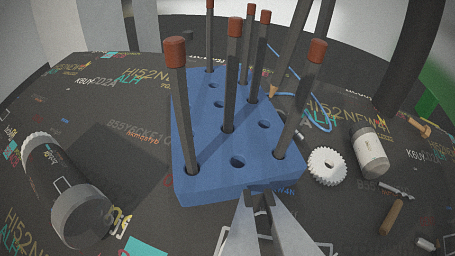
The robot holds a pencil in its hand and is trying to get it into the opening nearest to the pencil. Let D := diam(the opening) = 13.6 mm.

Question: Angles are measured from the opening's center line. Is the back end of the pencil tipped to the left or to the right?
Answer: right
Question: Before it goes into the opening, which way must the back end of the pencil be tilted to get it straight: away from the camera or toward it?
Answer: The back end must be tilted 2° away from the camera.
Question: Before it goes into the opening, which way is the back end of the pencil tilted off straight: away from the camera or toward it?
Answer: The back end is tilted 2° toward the camera.
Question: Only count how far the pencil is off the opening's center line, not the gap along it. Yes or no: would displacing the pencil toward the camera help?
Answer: No
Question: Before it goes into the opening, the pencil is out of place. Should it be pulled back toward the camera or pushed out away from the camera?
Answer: Pushed out
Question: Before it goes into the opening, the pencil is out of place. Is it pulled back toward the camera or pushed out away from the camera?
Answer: Pulled back
